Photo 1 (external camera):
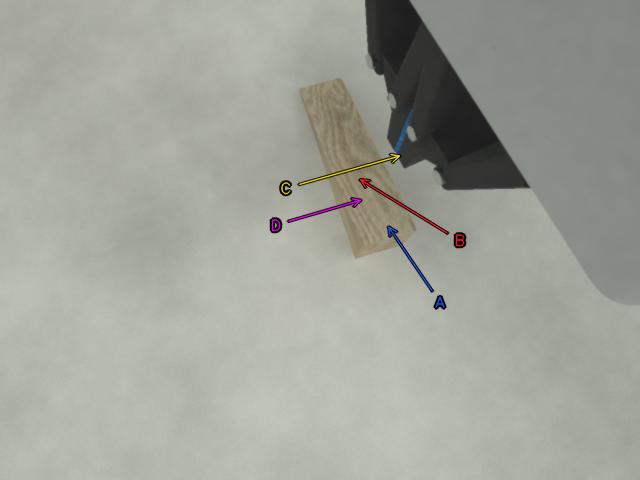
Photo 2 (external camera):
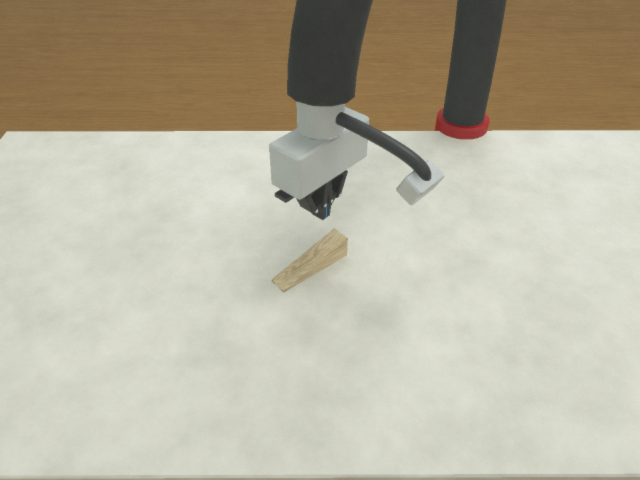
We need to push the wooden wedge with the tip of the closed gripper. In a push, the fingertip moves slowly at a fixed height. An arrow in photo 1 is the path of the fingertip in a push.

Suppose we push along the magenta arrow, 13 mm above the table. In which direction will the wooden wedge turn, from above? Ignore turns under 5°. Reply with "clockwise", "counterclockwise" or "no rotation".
counterclockwise
